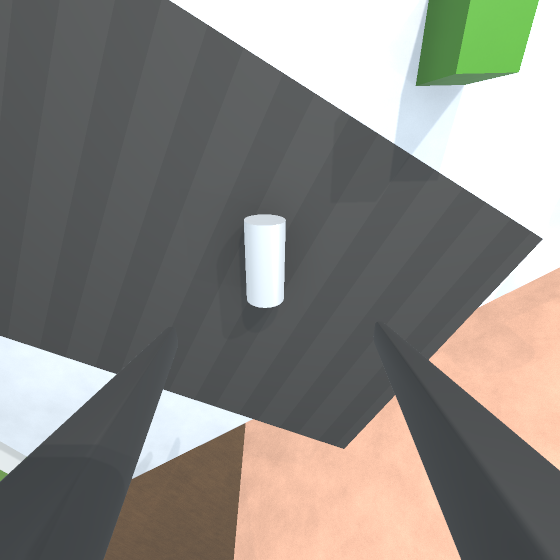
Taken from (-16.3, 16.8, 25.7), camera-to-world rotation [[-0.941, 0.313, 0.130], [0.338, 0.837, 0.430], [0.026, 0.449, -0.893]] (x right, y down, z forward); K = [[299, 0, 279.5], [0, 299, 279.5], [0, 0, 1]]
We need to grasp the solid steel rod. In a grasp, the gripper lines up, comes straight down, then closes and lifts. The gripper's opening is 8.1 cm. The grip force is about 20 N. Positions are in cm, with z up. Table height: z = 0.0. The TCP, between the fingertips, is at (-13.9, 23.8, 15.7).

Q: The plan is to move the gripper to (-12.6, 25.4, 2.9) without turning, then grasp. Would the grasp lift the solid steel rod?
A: No.

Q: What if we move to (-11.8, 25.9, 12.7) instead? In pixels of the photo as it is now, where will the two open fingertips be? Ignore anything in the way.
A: (176, 342) and (327, 338)

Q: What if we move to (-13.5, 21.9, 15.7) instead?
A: (141, 299) and (352, 294)

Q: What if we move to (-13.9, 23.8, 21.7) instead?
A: (103, 495) and (453, 483)

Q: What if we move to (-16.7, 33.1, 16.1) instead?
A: (310, 460) and (465, 455)
